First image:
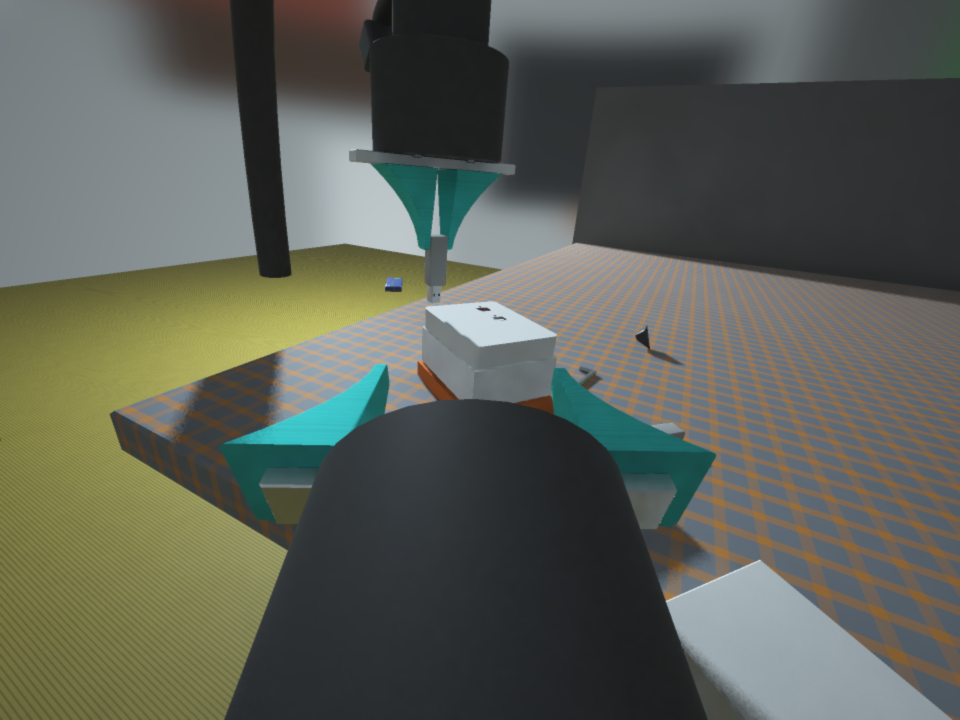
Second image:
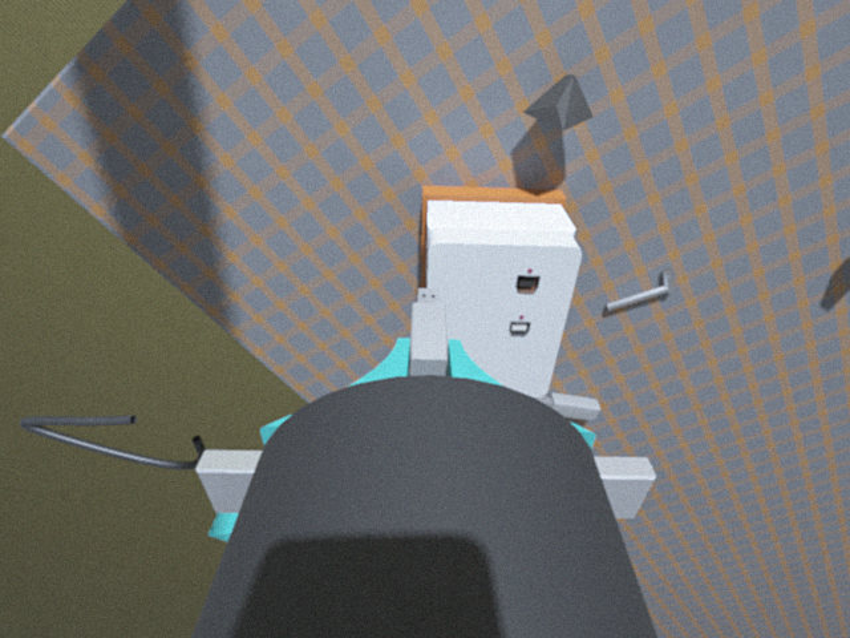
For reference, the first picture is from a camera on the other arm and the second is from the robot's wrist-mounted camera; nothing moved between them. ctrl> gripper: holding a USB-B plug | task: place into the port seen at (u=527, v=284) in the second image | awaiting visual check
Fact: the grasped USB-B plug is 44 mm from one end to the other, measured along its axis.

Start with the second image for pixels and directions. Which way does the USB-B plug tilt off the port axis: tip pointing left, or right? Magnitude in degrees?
Left, 1°

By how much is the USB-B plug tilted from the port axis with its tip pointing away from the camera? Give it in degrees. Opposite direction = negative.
0

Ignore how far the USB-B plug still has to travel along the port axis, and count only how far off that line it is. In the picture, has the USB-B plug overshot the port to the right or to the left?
It has overshot to the left.

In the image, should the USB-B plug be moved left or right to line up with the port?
Right

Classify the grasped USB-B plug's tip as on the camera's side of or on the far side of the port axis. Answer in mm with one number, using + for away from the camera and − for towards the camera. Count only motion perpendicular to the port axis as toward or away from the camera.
-8

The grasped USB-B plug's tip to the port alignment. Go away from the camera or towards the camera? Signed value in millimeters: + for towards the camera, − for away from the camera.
-8
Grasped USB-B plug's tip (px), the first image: [434, 301]
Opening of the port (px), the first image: [483, 309]
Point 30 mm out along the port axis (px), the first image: [487, 268]
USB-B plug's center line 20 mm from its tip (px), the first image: [435, 272]
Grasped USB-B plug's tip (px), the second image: [428, 296]
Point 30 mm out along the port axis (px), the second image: [541, 328]
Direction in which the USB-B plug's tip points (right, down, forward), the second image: [-0.01, -0.59, 0.80]
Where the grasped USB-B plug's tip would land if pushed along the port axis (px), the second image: [428, 284]
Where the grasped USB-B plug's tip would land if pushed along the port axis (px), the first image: [433, 314]

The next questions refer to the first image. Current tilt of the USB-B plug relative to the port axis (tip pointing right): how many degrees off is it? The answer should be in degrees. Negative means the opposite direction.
-1

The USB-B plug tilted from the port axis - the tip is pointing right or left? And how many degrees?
Left, 1°

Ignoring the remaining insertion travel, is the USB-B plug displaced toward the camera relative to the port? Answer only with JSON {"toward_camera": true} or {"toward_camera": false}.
{"toward_camera": true}

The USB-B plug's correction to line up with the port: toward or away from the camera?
Away
